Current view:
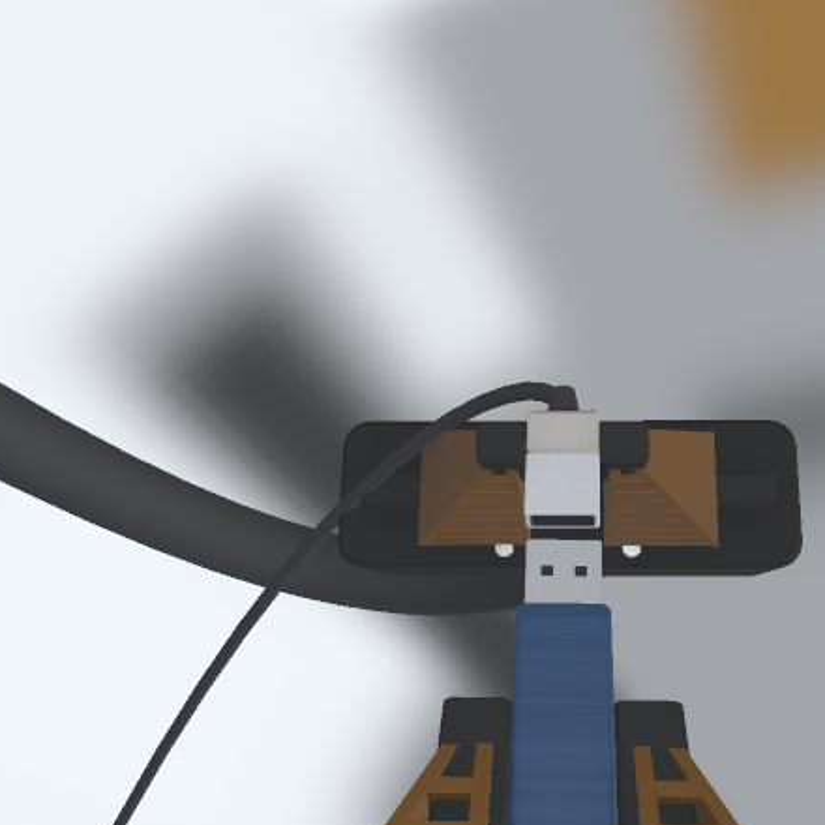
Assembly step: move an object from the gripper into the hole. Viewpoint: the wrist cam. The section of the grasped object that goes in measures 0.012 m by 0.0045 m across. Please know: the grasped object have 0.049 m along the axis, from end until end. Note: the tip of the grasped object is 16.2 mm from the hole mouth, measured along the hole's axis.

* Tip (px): (563, 545)
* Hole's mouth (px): (562, 520)
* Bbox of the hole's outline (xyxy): [530, 515, 594, 526]
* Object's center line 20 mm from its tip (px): (563, 665)
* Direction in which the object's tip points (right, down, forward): [0.02, -0.78, 0.63]
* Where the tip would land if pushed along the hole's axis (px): (564, 457)
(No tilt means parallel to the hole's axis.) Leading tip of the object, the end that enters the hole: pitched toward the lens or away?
Away
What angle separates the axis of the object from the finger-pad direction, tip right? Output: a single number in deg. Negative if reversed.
0.0
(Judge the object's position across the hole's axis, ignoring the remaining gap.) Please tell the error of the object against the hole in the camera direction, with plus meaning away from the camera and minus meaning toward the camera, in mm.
-26.2 mm
